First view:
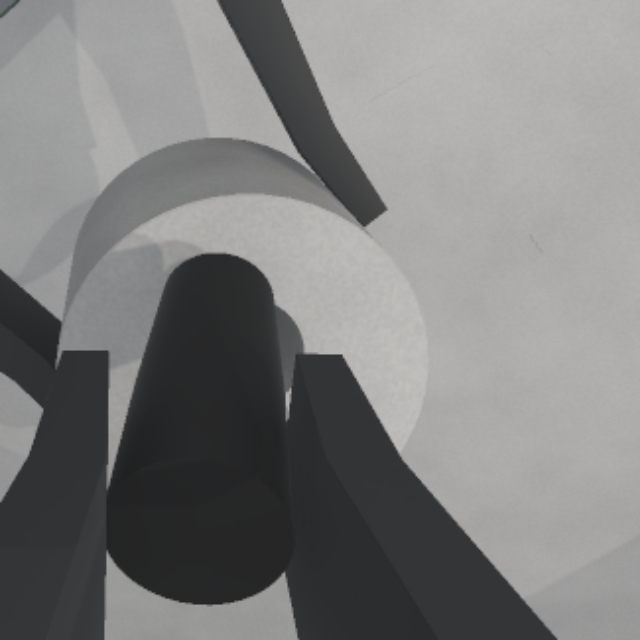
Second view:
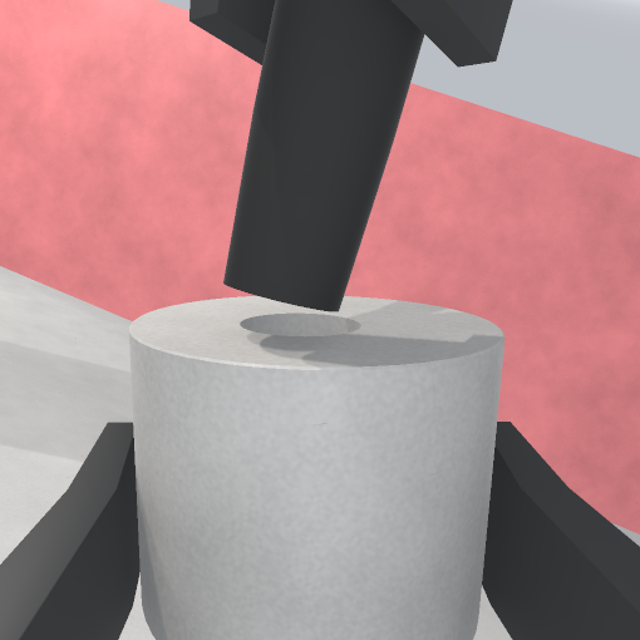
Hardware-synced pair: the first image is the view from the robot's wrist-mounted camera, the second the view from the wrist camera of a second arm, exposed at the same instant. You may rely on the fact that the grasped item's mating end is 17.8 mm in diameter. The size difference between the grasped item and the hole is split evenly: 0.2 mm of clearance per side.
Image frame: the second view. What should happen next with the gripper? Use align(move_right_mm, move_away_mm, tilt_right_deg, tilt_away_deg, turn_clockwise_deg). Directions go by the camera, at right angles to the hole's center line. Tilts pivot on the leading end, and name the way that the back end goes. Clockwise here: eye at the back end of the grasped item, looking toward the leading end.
align(2.7, 11.1, -13, -4, 0)
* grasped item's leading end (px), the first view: [217, 301]
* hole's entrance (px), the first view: [242, 355]
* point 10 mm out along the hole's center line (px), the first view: [252, 384]
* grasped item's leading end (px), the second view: [281, 296]
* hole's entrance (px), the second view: [300, 323]
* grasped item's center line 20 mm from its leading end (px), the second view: [319, 141]
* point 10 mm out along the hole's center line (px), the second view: [301, 256]
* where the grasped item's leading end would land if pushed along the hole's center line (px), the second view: [280, 339]
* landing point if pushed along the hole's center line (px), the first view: [213, 287]
